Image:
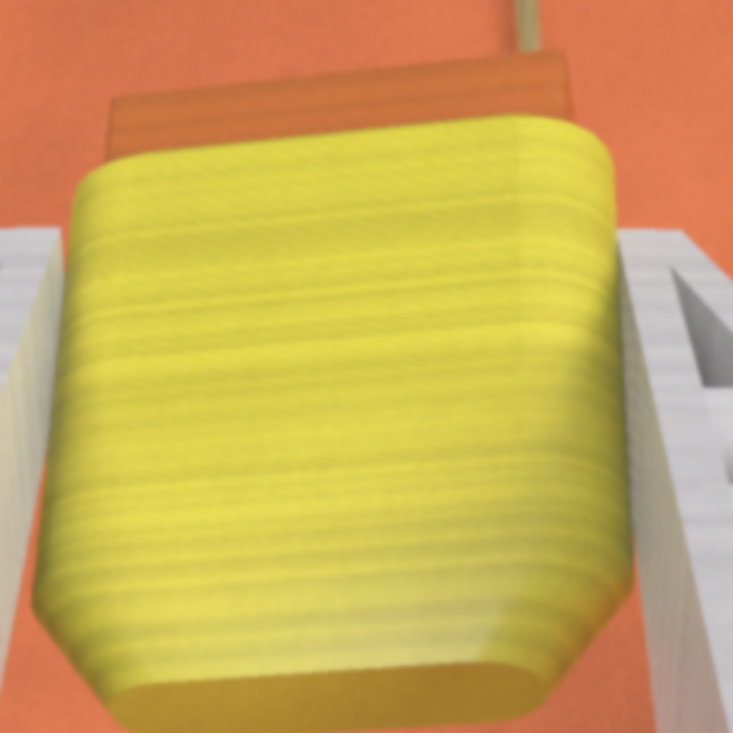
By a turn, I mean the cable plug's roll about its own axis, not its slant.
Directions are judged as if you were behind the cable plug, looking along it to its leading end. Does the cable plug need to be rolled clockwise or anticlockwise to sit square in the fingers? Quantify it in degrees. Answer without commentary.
Clockwise, 10°

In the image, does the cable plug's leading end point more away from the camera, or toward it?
Away
